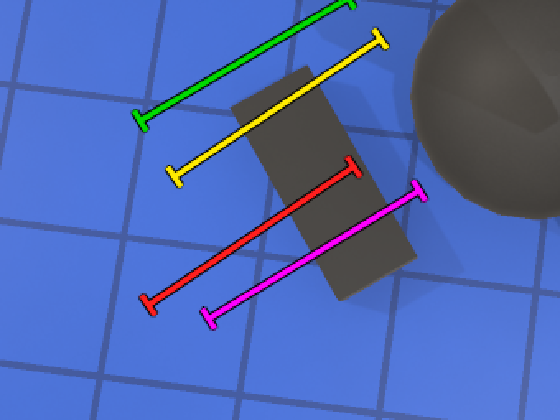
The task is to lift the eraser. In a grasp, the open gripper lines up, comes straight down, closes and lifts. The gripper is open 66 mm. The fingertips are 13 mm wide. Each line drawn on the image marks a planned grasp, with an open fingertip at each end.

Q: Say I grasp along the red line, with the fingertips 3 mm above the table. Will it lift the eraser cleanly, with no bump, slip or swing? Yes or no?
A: No
